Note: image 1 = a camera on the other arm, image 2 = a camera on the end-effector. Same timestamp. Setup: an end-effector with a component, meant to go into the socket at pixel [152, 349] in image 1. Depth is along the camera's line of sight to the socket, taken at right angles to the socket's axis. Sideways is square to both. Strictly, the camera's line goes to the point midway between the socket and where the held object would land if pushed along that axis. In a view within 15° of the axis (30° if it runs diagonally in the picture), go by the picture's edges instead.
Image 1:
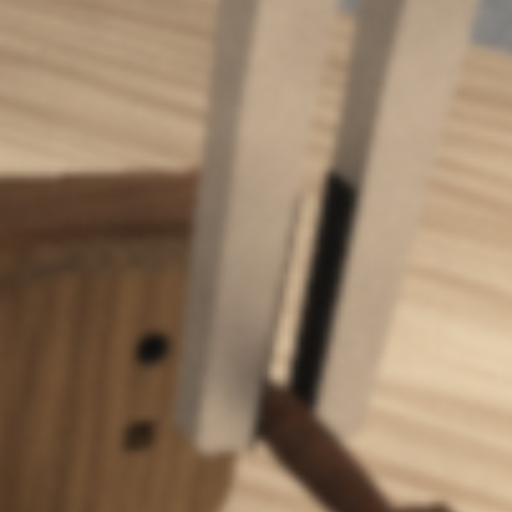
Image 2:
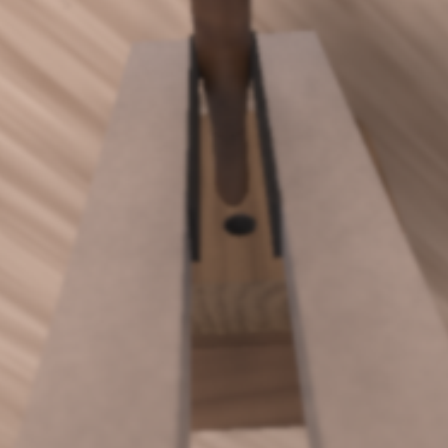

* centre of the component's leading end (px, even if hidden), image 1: (199, 335)
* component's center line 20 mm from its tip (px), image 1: (270, 410)
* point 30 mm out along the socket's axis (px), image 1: (253, 460)
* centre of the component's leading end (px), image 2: (233, 200)
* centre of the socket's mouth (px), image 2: (239, 224)
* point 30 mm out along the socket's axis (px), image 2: (229, 46)
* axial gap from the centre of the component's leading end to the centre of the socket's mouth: 10.4 mm
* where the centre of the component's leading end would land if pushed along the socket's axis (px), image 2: (237, 259)
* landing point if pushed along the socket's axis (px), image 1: (165, 299)

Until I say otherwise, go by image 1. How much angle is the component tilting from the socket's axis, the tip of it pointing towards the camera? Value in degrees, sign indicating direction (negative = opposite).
0

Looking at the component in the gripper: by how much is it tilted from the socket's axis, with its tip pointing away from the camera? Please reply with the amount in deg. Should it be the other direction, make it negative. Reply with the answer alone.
0

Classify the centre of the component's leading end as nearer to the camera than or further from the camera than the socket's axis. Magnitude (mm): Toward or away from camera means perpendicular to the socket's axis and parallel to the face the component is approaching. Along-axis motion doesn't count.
4.5 mm nearer

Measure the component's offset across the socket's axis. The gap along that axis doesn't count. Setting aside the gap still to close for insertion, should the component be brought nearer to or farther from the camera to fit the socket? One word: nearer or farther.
farther

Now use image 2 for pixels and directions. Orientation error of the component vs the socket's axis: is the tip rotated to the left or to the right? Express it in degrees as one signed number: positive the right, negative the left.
0
